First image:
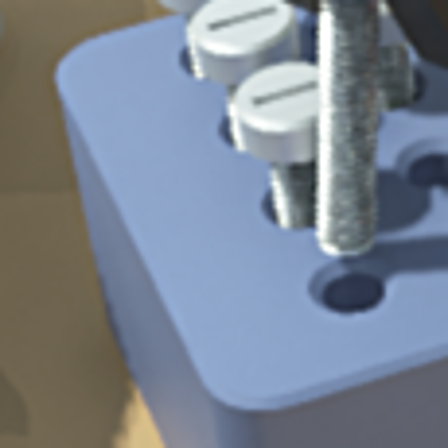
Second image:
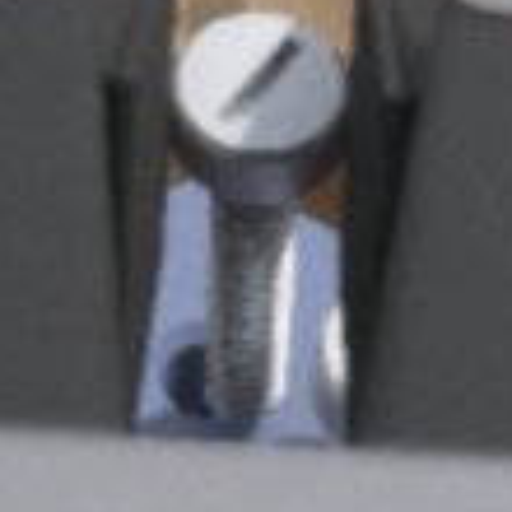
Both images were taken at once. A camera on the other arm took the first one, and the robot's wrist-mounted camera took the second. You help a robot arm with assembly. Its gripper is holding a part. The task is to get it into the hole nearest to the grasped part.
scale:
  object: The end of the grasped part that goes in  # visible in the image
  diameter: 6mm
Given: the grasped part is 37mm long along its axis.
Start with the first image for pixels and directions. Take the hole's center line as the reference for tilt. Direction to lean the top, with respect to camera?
Toward the camera.

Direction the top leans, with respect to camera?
Away from the camera.

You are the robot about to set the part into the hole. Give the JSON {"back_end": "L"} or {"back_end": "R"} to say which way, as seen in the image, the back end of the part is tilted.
{"back_end": "R"}

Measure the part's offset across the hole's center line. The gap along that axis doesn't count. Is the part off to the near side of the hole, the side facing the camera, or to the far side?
far

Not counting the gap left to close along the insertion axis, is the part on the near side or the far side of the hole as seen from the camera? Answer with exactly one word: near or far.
far
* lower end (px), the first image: [346, 240]
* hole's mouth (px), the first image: [352, 284]
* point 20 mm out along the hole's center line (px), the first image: [331, 130]
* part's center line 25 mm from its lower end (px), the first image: [349, 31]
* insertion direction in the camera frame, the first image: [0.10, 0.78, 0.62]
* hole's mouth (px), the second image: [205, 370]
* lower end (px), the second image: [243, 386]
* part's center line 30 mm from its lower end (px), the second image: [256, 149]
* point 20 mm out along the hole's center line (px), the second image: [222, 192]
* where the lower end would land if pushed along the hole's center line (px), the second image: [240, 407]
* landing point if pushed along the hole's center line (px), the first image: [348, 259]

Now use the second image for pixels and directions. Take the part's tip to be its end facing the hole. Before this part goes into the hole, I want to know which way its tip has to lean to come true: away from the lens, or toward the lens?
Toward the lens

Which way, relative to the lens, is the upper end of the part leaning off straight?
Toward the lens
